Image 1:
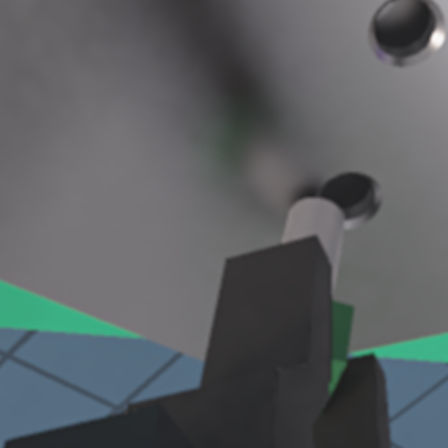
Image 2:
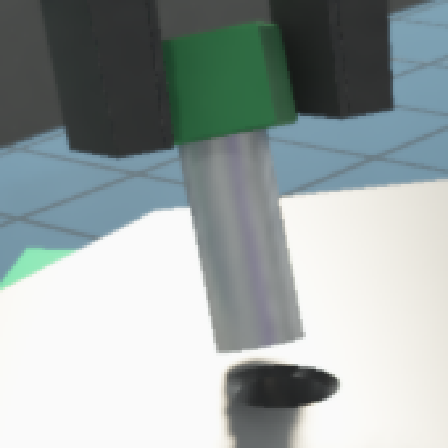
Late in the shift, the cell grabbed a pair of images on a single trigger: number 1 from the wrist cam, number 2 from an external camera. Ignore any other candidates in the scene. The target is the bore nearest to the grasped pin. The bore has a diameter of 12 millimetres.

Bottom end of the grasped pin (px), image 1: (317, 219)
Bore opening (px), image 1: (348, 201)
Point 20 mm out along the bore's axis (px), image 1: (367, 261)
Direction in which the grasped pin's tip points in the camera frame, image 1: [0.13, -0.66, 0.74]
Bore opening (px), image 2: (283, 385)
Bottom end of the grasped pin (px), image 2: (260, 345)
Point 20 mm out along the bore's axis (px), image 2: (277, 235)
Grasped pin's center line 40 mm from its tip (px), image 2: (203, 39)
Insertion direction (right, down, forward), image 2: [0.07, 0.96, 0.28]
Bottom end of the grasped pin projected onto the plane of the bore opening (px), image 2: (261, 365)
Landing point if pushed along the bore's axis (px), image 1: (315, 211)
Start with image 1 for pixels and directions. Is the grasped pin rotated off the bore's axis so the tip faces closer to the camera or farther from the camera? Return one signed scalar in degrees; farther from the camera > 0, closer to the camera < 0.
-2.5
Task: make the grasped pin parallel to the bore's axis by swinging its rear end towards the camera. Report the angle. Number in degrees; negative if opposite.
+2.5
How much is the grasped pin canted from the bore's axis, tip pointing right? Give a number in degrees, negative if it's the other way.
+17.9
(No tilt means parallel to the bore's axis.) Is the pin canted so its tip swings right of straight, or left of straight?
Right
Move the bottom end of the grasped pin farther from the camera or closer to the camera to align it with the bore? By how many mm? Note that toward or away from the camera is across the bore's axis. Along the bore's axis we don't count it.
Closer, 0.2 mm
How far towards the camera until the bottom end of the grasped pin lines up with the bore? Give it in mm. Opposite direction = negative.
+0.2
